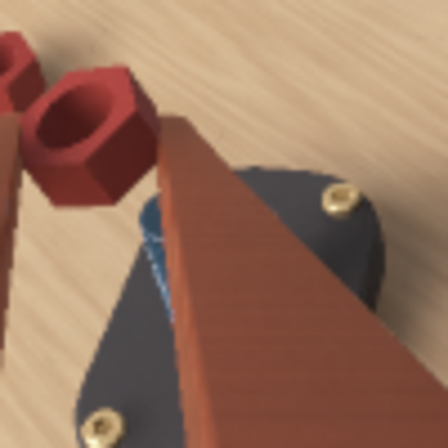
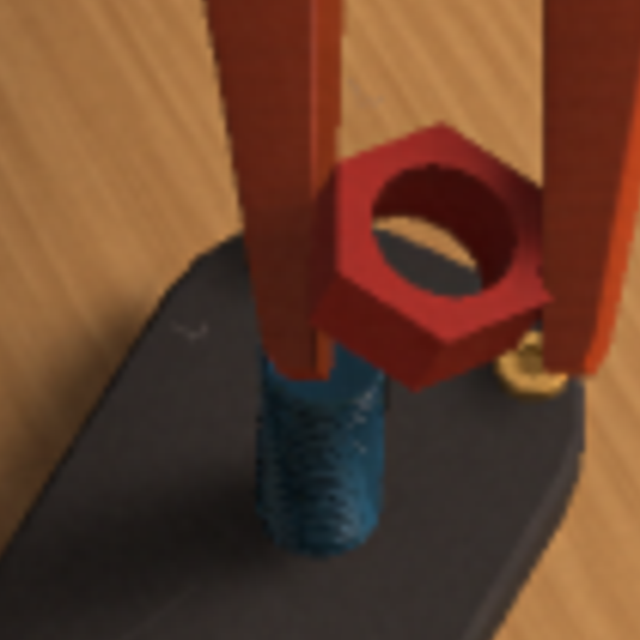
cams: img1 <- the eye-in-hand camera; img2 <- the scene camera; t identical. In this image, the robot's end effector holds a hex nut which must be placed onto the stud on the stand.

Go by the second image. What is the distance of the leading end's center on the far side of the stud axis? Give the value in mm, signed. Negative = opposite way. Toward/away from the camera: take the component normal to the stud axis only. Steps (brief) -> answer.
The second image: leading end at [410, 283], stud at [324, 350]
The first image: leading end at [108, 159], stud at [173, 212]
Let g be the gap along the axis, d the offset away from the second image's camera, and s the offset to the right in the second image
s ≈ 4.9 mm
In the second image it looks 4.2 mm out along the axis: 0.5 g + 0.87 d - 0.01 s = 4.2
In the first image it looks 7.0 mm out along the axis: 0.71 g - 0.7 d + 0.07 s = 7.0
Solving: g = 9.1 mm, d = -0.3 mm
=> -0.3

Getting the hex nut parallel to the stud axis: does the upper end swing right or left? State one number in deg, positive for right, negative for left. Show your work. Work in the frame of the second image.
Leading end at [410, 283]
10 mm back along its center line: [460, 204]
If it were straight, that would be at [416, 196]
The difference has a component of 44.7 px right
At about 17.37 px/mm, that's 44.7 / 17.37 = 2.6 mm
Its upper end leans asin(2.6 / 10) = 15° that way, so its leading end points left
=> -15

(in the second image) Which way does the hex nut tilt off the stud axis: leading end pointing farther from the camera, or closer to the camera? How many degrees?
1° farther
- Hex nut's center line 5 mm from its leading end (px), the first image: [83, 127]
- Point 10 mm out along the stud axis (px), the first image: [152, 144]
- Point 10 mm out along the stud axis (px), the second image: [328, 266]
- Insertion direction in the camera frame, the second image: [0.03, 0.57, 0.82]
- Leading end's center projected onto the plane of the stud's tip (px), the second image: [405, 360]
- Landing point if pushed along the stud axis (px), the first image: [128, 220]
